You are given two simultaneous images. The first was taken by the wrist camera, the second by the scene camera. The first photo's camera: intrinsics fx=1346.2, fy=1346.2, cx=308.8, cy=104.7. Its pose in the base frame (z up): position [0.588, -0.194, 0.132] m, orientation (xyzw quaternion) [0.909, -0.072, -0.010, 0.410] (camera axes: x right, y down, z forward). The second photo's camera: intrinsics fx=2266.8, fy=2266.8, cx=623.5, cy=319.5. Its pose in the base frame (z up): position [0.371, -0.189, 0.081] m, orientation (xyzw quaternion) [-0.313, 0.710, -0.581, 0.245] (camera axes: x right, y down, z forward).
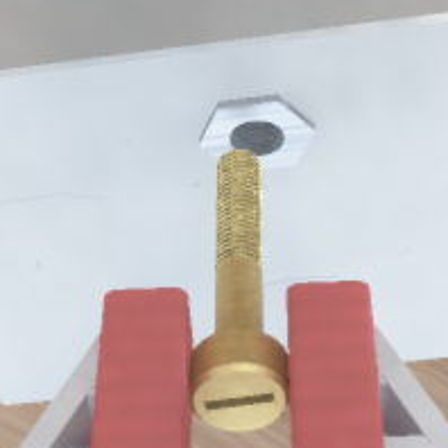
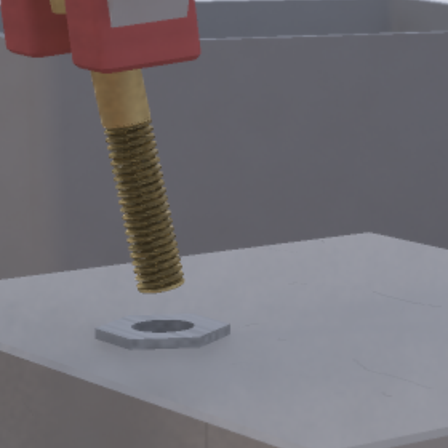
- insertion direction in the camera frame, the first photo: [-0.04, -0.75, 0.66]
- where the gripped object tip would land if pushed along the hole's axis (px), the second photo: (162, 330)
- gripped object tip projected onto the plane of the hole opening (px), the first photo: (238, 133)
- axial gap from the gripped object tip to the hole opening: 0.0046 m
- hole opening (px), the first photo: (257, 138)
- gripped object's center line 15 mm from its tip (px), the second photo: (131, 143)
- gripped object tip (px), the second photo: (161, 286)
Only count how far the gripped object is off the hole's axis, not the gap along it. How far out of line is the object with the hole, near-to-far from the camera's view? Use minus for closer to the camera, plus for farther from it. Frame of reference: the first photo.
-0.9 mm
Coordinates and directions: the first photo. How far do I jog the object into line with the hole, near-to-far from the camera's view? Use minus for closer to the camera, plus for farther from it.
+0.9 mm
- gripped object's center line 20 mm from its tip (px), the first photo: (239, 293)
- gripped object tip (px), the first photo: (238, 164)
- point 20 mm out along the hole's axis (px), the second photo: (157, 132)
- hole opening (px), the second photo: (163, 326)
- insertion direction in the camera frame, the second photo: [-0.02, 0.98, 0.21]
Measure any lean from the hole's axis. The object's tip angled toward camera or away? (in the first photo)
away
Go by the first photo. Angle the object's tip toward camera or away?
toward
